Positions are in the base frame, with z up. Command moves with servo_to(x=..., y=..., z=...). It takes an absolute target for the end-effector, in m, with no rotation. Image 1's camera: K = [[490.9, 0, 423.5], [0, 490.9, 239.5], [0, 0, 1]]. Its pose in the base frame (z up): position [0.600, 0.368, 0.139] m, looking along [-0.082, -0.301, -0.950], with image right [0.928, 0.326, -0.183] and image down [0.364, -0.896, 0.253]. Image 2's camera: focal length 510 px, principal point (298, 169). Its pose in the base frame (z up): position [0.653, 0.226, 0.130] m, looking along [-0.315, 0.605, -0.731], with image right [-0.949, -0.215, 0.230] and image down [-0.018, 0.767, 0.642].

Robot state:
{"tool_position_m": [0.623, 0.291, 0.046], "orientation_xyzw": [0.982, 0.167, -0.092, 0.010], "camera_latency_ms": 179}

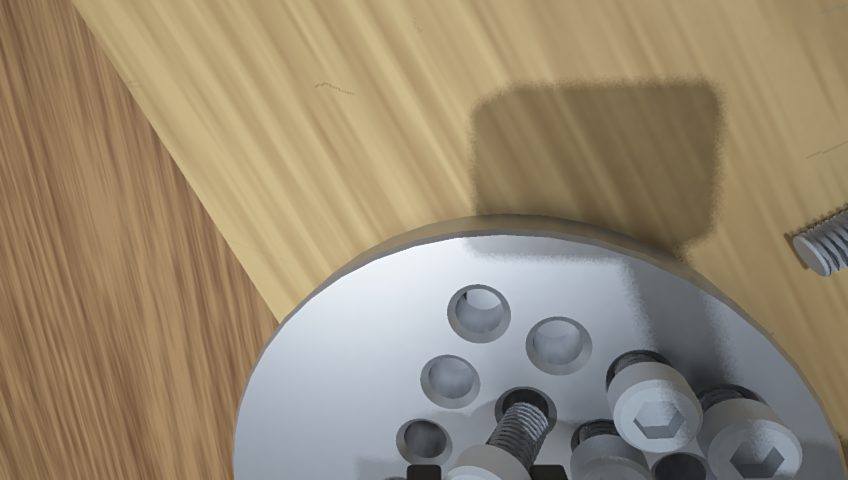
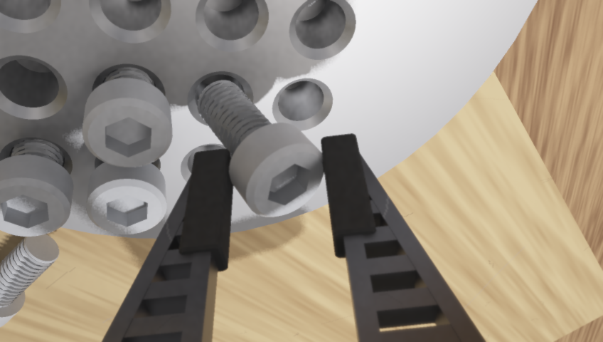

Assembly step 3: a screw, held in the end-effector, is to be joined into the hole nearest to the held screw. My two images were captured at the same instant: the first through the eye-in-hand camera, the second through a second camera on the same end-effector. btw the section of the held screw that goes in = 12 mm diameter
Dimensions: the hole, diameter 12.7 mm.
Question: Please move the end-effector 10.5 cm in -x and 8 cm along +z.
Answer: servo_to(x=0.518, y=0.291, z=0.126)
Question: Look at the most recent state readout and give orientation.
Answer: [0.982, 0.167, -0.092, 0.010]
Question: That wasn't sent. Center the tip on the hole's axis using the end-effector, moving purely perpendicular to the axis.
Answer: servo_to(x=0.622, y=0.292, z=0.046)
